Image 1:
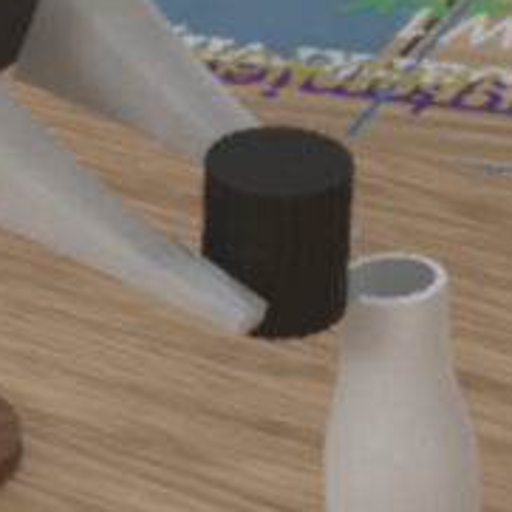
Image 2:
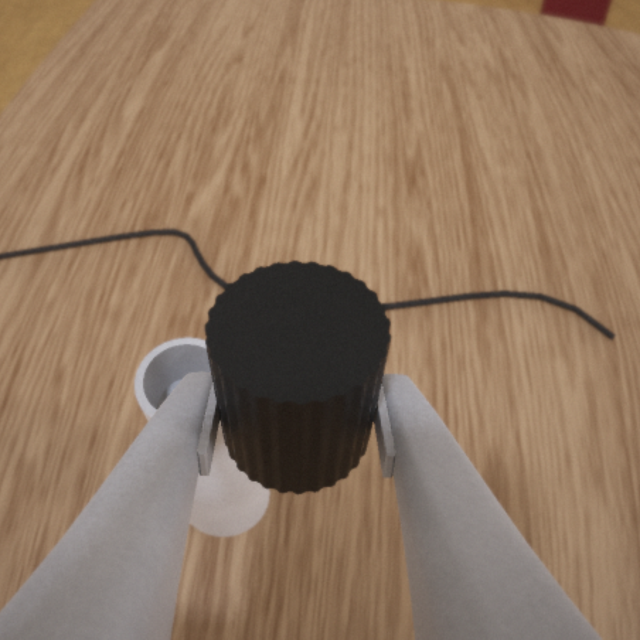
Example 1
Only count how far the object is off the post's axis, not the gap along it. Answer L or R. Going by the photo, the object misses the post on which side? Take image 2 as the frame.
R

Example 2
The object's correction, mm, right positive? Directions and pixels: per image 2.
-17.2 mm

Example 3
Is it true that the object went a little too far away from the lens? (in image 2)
No

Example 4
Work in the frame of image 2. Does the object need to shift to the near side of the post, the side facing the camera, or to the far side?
far

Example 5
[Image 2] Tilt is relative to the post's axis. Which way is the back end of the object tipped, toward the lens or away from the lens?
Away from the lens

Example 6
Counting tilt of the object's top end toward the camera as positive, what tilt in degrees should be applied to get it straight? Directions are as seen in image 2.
6°
